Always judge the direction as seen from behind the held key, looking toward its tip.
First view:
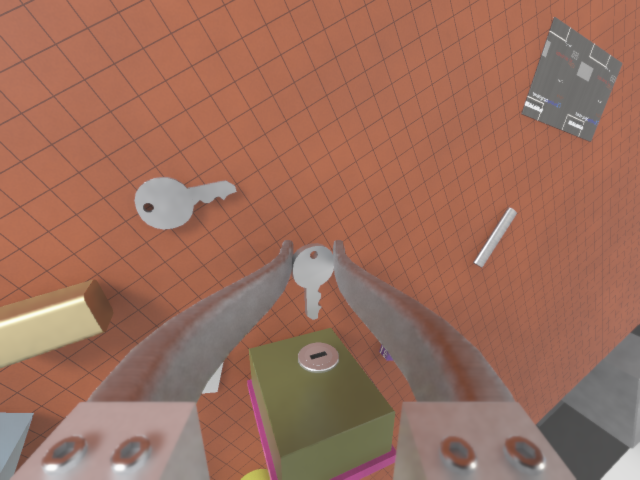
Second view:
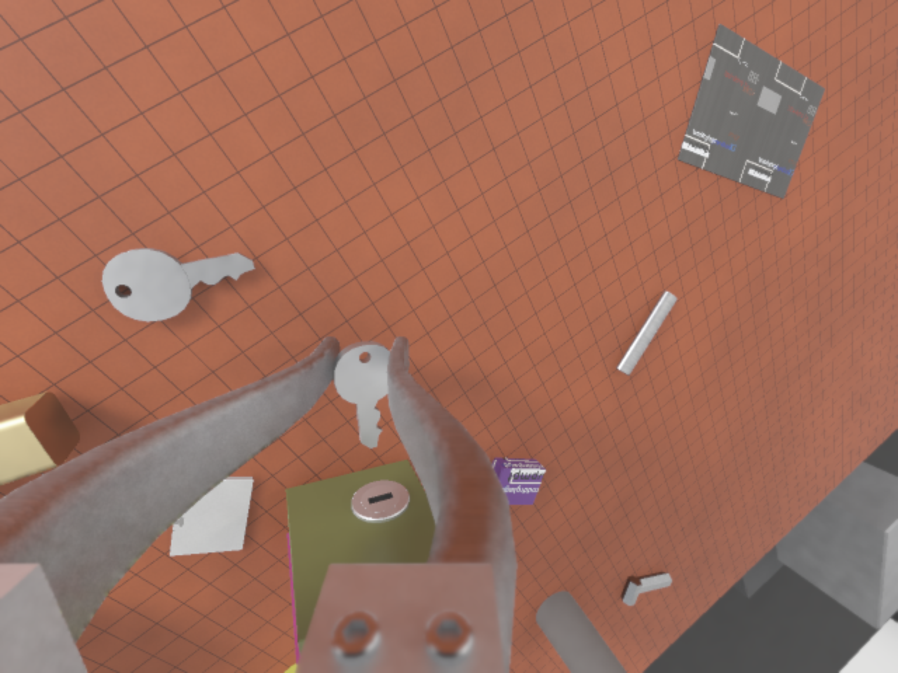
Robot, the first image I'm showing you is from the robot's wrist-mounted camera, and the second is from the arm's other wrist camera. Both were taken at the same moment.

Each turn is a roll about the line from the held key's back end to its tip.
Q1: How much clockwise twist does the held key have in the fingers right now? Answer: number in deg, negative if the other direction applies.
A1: -25
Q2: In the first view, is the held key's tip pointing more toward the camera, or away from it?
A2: away
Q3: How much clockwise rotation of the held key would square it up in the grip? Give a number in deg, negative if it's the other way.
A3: 25
